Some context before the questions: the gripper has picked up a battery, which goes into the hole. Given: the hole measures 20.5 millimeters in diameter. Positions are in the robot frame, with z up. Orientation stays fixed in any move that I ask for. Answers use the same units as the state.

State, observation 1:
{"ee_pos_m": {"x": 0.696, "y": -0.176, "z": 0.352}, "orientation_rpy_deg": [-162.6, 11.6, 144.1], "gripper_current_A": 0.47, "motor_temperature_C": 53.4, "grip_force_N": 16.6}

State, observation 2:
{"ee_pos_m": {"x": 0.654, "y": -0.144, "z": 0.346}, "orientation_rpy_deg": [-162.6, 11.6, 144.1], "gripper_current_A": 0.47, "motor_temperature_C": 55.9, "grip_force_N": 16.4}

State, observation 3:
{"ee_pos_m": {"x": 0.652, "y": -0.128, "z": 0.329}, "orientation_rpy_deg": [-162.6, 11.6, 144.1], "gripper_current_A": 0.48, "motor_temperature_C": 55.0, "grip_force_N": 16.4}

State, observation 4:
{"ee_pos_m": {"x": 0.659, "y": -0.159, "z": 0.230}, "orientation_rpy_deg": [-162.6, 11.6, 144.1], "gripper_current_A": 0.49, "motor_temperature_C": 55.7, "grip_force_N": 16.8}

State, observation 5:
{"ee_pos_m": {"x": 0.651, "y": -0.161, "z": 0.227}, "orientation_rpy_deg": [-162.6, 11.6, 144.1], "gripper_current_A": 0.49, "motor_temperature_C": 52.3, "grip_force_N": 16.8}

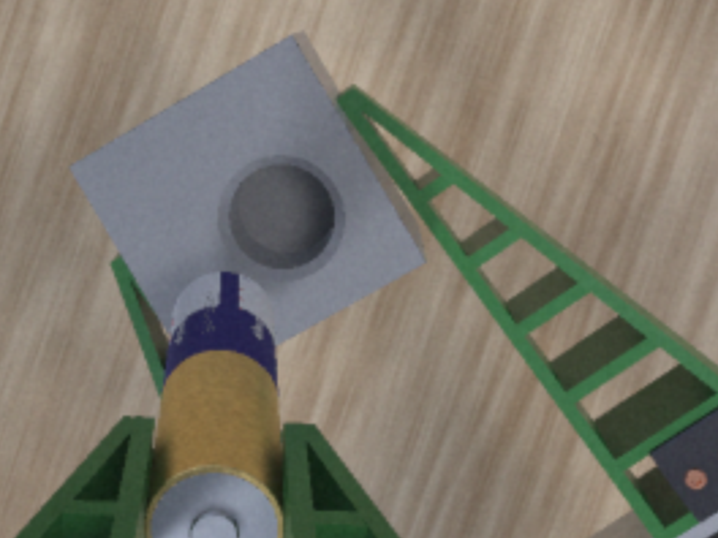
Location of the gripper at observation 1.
{"x": 0.696, "y": -0.176, "z": 0.352}

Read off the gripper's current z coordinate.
0.227 m

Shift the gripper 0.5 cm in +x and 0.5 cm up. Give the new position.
{"x": 0.656, "y": -0.161, "z": 0.232}
